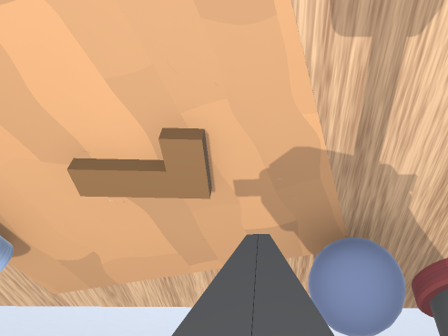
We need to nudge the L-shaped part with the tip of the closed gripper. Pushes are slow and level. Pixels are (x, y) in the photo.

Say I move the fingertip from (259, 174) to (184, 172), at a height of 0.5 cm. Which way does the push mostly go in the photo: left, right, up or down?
left

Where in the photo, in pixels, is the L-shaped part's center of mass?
(152, 172)

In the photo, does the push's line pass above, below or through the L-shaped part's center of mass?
Through it

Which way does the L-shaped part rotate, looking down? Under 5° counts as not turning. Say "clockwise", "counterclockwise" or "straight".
straight
